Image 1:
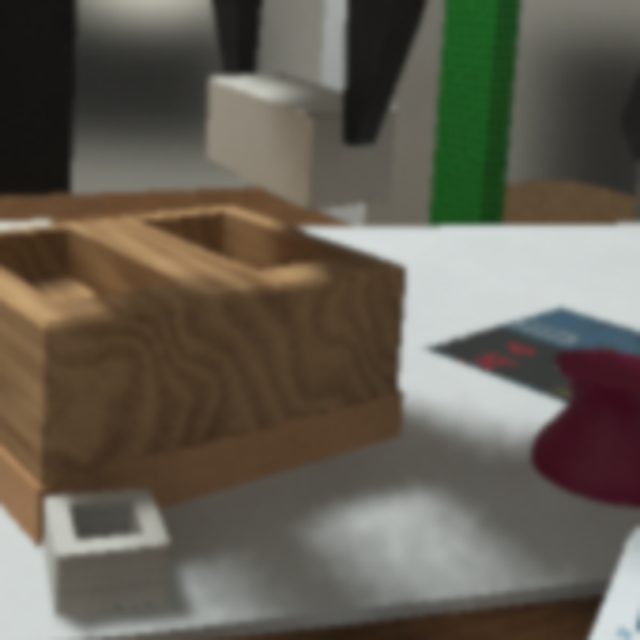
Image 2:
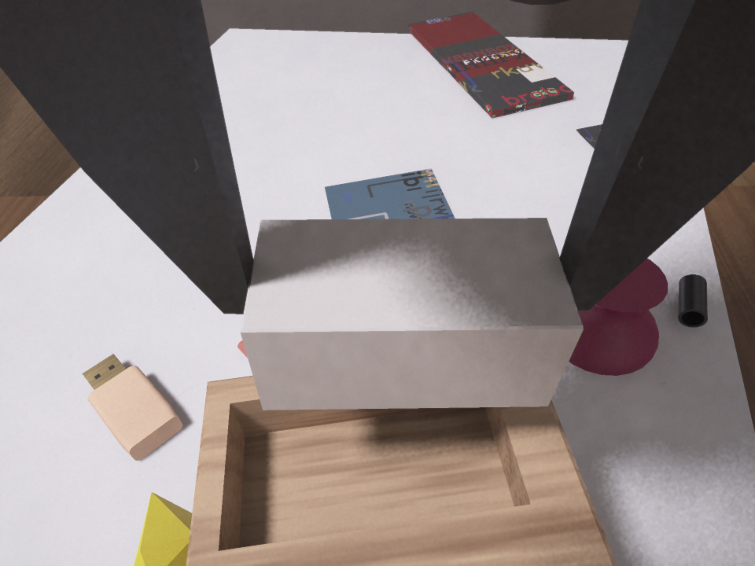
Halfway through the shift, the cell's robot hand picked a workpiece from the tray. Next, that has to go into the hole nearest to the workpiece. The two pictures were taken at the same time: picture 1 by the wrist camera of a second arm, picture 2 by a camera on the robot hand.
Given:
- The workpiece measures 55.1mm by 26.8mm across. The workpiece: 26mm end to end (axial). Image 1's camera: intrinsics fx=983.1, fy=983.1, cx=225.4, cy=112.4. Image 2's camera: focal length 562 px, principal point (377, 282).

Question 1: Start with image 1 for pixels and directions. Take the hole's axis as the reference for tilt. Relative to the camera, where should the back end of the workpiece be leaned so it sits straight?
Away from the camera
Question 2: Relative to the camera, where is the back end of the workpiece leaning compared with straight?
Toward the camera
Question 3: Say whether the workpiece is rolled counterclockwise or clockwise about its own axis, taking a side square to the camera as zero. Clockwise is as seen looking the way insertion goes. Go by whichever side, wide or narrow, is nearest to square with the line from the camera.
counterclockwise
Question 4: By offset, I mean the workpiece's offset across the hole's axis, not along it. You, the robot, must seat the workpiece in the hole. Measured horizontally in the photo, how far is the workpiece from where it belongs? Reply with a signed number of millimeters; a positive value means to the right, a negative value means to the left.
+15 mm
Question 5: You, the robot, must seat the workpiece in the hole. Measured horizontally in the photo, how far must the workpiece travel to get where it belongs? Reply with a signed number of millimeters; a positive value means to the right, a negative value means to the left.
-15 mm
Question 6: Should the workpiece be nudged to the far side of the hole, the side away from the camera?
Yes
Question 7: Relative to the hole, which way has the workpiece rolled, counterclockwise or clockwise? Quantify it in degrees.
clockwise, 6°
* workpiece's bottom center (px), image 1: (292, 179)
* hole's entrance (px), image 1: (238, 237)
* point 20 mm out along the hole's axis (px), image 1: (241, 170)
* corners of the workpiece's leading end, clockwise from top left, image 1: (206, 160), (280, 152), (389, 200), (306, 211)
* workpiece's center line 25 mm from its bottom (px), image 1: (297, 93)
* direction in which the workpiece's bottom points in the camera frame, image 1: [-0.04, 0.98, 0.21]
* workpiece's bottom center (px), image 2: (402, 352)
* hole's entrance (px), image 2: (366, 449)
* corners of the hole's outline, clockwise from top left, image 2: (229, 403), (487, 367), (530, 504), (218, 551)
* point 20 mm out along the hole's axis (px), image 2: (358, 398)
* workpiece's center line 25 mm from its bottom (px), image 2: (408, 270)
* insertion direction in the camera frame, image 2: [0.07, 0.70, 0.71]
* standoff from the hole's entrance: 18 mm
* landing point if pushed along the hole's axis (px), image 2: (405, 400)
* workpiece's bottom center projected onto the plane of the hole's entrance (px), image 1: (288, 241)
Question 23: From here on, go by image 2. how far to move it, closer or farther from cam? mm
closer, 11 mm
